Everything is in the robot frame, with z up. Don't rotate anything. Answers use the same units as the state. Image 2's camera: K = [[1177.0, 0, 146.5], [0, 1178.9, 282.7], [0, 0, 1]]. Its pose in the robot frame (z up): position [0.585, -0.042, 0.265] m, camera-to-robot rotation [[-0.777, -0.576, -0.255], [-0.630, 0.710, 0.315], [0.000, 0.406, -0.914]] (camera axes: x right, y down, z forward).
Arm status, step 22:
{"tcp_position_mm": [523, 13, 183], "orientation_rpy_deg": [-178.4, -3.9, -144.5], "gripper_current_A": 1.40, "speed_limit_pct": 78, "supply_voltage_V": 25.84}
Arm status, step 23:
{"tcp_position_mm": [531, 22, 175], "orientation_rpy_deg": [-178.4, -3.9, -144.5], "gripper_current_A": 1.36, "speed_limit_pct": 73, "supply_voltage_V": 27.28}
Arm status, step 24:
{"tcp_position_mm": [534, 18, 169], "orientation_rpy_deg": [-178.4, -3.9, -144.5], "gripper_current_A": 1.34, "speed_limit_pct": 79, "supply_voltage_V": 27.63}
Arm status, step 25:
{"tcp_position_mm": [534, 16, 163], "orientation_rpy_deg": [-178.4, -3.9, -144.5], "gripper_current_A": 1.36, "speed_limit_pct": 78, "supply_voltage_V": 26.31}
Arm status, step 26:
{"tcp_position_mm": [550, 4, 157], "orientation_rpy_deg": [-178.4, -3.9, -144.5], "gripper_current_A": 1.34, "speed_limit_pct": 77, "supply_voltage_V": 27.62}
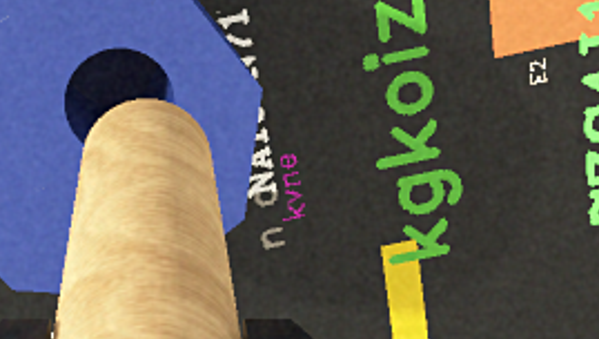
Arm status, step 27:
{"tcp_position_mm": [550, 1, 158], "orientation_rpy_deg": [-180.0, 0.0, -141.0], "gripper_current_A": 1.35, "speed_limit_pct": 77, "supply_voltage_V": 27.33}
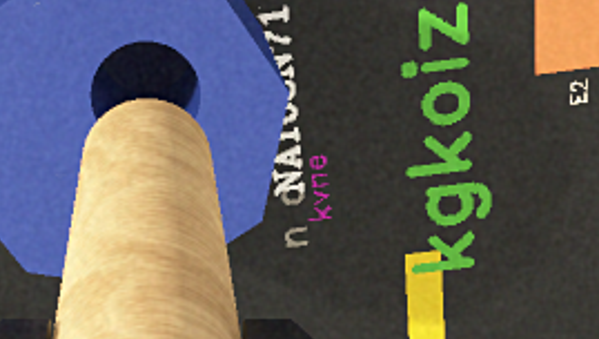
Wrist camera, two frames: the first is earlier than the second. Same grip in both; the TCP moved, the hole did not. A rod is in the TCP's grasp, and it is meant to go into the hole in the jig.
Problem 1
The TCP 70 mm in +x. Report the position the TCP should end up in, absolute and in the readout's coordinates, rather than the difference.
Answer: [620, 1, 158]
